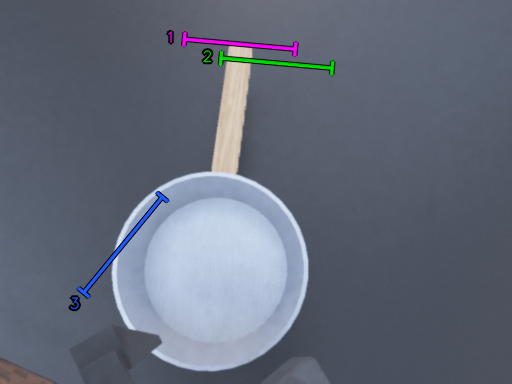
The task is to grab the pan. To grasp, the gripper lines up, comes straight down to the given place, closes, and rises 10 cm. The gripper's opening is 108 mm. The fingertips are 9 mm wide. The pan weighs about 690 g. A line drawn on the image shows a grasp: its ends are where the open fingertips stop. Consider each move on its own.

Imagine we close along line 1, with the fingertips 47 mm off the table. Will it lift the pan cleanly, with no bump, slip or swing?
No

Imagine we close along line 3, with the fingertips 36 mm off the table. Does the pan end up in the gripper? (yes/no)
no
